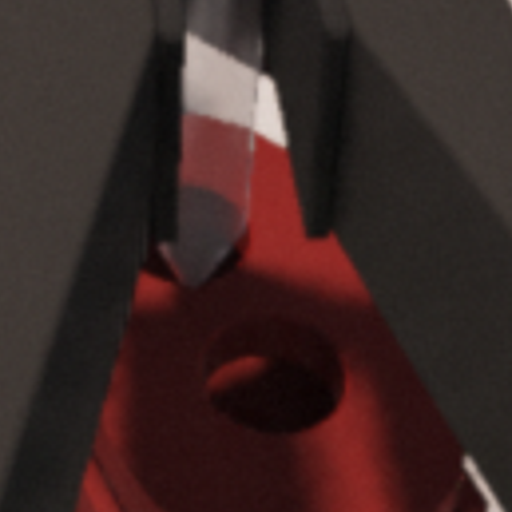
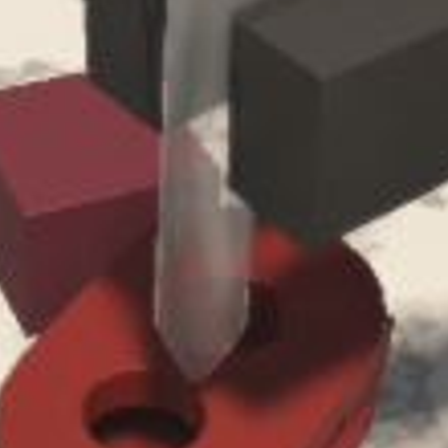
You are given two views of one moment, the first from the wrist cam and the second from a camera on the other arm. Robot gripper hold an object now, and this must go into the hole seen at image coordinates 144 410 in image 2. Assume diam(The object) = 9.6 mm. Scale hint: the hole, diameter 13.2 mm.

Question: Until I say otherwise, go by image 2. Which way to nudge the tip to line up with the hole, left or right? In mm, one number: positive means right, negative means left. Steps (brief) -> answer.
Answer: Tip at (195, 375), hole at (144, 410)
Gap along the axis ≈ 1.2 mm
Pushed straight in, it lands at (195, 382)
Its miss has a component of 48.3 px right
Scale that way ≈ 9.26 px/mm
Offset = 48.3 / 9.26 = 5.2 mm
Final answer: -5.2

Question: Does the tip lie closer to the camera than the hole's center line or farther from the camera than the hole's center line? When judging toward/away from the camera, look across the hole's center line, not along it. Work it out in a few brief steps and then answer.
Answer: Image 2: tip at (195, 375), hole at (144, 410)
Image 1: tip at (191, 277), hole at (183, 230)
Let g be the gap along the axis, d the offset away from image 2's camera, and s the offset to the right in image 2
s ≈ 5.2 mm
In image 2 it looks 4.2 mm out along the axis: 0.69 g + 0.73 d - 0.02 s = 4.2
In image 1 it looks -4.4 mm out along the axis: 0.67 g - 0.42 d - 0.61 s = -4.4
Solving: g = 1.2 mm, d = 4.8 mm
Final answer: farther

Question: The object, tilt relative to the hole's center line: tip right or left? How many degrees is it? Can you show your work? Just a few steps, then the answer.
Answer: Tip at (195, 375)
30 mm back along its center line: (211, 158)
If it were straight, that would be at (217, 154)
The difference has a component of 6.0 px left
At about 10.47 px/mm, that's 6.0 / 10.47 = 0.6 mm
Its upper end leans asin(0.6 / 30) = 1° that way, so its tip points right
Final answer: right, 1°
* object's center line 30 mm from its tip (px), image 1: (205, 40)
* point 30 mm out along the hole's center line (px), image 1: (198, 2)
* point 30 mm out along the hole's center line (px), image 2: (159, 191)
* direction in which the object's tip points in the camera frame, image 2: [0.00, 0.71, 0.70]
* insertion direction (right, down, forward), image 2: [-0.02, 0.72, 0.69]
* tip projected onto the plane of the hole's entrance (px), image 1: (191, 285)

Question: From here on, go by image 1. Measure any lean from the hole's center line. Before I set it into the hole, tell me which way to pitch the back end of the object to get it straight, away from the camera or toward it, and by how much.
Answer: Toward the camera by 2°
